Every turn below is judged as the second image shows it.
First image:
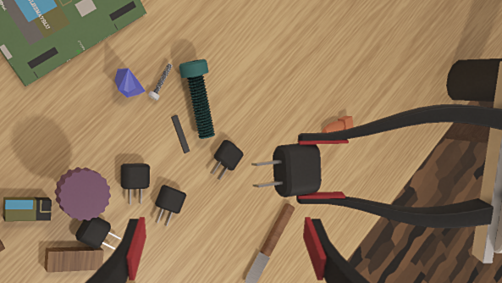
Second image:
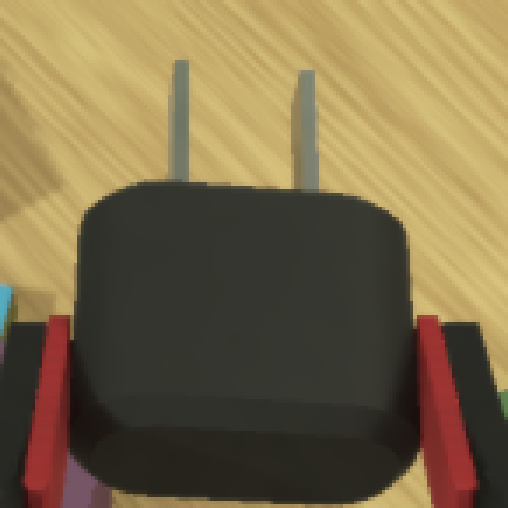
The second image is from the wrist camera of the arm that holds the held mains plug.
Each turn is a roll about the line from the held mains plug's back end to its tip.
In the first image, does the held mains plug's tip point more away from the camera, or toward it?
toward
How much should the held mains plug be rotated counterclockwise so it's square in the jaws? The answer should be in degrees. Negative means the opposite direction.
7
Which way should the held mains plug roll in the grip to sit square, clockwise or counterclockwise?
counterclockwise
